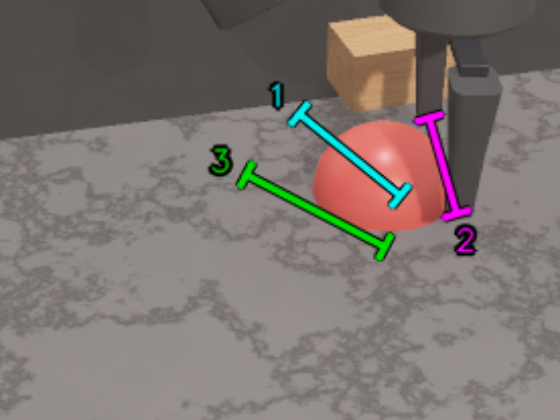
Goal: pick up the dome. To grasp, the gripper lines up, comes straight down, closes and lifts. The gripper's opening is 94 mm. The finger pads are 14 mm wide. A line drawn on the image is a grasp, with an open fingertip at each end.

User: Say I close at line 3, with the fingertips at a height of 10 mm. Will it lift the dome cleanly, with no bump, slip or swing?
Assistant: No.
